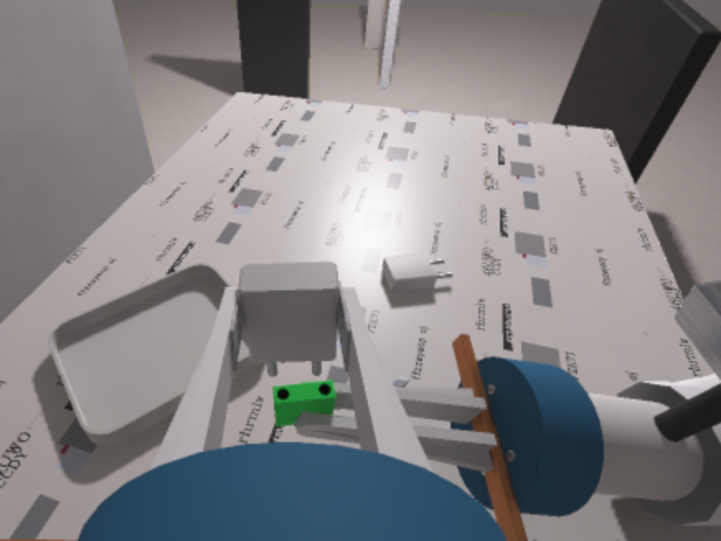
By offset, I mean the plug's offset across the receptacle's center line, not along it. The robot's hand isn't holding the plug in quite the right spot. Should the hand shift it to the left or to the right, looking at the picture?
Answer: It should shift it to the right.

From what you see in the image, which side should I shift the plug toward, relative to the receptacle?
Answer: The right

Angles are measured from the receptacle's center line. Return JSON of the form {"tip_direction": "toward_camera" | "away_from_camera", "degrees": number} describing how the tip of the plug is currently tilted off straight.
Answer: {"tip_direction": "toward_camera", "degrees": 8}

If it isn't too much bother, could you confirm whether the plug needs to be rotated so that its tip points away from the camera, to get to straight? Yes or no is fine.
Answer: Yes

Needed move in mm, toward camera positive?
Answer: 2.9 mm

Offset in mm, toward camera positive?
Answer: -2.9 mm

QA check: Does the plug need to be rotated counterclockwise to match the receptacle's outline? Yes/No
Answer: Yes

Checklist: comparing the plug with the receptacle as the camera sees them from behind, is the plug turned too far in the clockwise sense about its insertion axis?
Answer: Yes

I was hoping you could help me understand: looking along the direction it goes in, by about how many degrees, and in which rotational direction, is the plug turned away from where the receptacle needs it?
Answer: 7° clockwise

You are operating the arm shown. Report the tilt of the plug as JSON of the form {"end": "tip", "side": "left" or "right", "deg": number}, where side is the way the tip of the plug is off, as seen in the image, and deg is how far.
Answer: {"end": "tip", "side": "right", "deg": 3}
